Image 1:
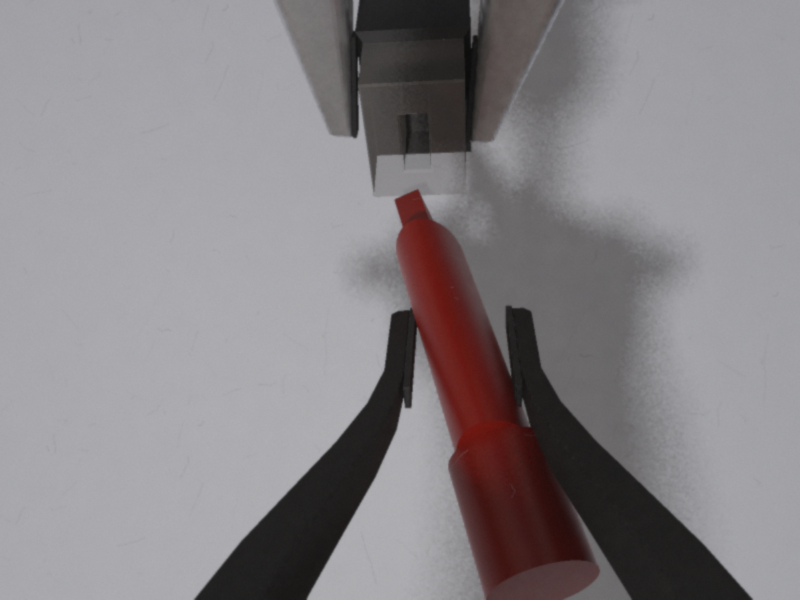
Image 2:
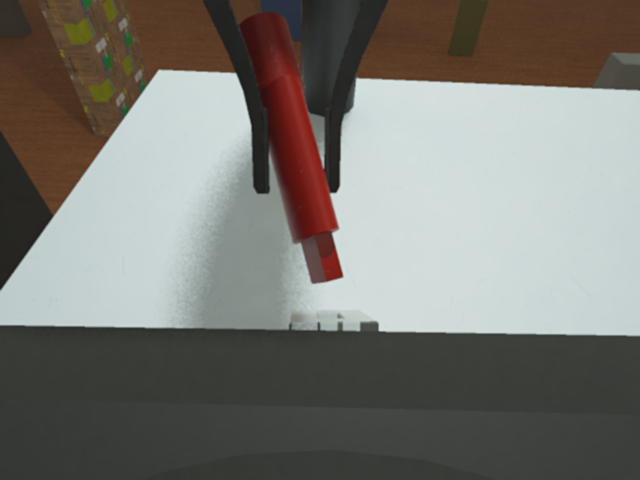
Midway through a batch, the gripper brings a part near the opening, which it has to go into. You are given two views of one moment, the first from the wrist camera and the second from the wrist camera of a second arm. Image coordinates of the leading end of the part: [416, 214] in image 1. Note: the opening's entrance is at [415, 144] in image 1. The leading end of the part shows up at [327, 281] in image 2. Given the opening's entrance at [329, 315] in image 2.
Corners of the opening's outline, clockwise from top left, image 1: [399, 116], [427, 114], [430, 170], [404, 171]
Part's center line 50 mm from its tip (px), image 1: [490, 430]
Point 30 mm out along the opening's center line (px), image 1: [411, 258]
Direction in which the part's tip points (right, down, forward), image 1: [-0.21, -0.74, 0.64]
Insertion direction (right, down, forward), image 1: [0.04, -0.78, 0.63]
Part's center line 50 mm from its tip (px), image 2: [282, 110]
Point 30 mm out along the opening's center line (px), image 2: [327, 195]
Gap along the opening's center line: 8.1 mm
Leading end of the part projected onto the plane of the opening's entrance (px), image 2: [327, 310]
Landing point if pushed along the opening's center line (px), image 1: [417, 187]
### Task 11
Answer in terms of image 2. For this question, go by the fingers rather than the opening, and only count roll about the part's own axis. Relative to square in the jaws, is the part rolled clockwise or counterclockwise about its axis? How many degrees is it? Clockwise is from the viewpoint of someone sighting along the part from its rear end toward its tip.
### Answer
Counterclockwise, 16 degrees
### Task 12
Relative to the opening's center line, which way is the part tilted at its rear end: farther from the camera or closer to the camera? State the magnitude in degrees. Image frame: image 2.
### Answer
Closer, 1 degree
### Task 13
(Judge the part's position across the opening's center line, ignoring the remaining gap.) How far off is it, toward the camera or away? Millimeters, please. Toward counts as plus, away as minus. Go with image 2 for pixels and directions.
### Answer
-11.0 mm
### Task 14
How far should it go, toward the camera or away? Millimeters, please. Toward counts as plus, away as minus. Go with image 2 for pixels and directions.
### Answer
+11.0 mm
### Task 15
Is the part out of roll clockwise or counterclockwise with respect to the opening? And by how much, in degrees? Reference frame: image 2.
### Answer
Counterclockwise, 16 degrees
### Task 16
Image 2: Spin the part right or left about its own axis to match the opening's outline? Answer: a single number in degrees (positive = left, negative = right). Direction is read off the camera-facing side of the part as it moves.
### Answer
16
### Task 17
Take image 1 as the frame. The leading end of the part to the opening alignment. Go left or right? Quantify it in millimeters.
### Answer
Left, 0.6 mm
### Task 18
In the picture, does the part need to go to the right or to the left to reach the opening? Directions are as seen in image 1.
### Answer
It needs to go to the left.
